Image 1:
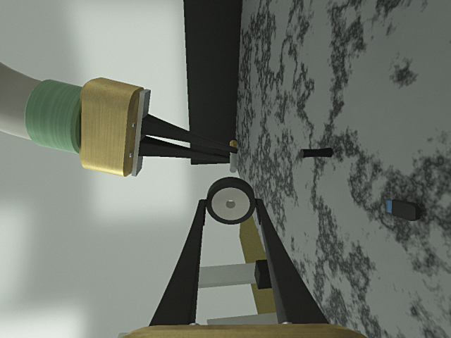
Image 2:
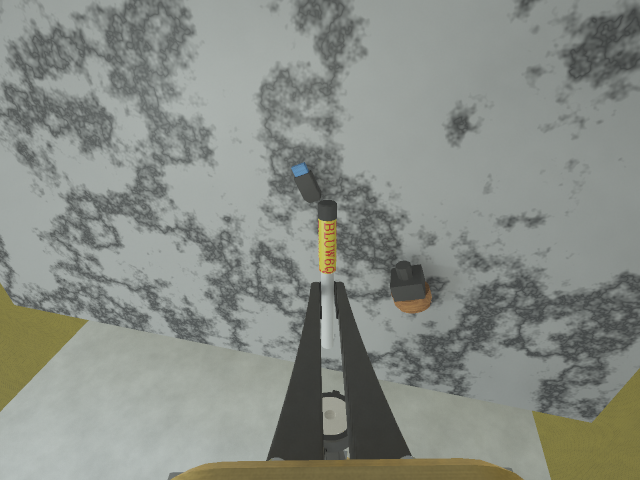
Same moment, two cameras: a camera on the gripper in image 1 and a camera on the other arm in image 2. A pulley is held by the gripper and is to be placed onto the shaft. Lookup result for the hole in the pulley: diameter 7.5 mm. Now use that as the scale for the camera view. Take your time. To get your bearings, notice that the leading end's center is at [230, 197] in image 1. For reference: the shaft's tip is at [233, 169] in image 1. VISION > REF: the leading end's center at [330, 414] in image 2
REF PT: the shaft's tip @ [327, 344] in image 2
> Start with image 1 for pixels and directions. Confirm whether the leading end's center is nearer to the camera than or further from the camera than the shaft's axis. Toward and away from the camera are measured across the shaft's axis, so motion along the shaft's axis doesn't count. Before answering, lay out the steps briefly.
Image 1: leading end at [230, 197], shaft at [233, 169]
Image 2: leading end at [330, 414], shaft at [327, 344]
Let g be the gap along the axis, d the offset away from image 1's camera, and s the offset to the right in image 1
s ≈ -1.6 mm
In image 1 it looks 22.8 mm out along the axis: 0.42 g + 0.91 d + 0.01 s = 22.8
In image 2 it looks 44.8 mm out along the axis: 0.75 g - 0.13 d - 0.65 s = 44.8
Solving: g = 58.0 mm, d = -1.7 mm
Final answer: Nearer
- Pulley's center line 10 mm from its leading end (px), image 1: [230, 204]
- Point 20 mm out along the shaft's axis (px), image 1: [233, 178]
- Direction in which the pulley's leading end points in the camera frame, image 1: [0.05, -0.42, 0.91]
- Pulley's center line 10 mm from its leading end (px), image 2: [330, 425]
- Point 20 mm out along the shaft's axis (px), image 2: [327, 369]
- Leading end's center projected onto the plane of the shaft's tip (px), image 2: [330, 346]
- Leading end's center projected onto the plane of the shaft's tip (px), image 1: [231, 168]
